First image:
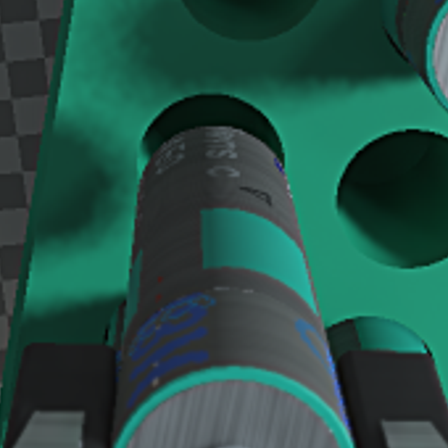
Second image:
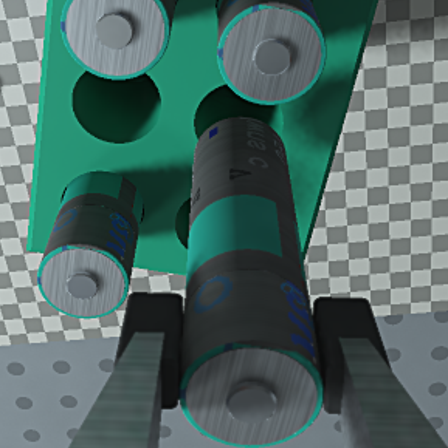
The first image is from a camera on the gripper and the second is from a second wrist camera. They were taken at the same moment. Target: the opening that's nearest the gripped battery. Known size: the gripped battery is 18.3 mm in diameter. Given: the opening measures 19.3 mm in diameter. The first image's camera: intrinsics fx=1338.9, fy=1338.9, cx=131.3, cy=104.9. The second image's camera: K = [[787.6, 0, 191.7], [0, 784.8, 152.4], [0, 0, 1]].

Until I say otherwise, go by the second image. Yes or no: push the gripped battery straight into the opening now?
Yes. It's lined up and straight, so slide it straight in.
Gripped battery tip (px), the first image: (213, 198)
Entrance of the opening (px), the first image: (210, 164)
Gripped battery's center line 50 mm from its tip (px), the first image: (226, 389)
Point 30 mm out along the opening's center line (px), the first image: (216, 246)
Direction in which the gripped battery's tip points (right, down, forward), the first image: [0.04, -0.25, 0.97]
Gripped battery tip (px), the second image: (239, 157)
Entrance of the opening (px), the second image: (238, 123)
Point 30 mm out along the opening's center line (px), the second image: (241, 193)
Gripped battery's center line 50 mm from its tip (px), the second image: (247, 321)
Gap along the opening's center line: 15.0 mm
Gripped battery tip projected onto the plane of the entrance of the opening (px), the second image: (238, 125)
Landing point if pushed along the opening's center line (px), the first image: (210, 161)
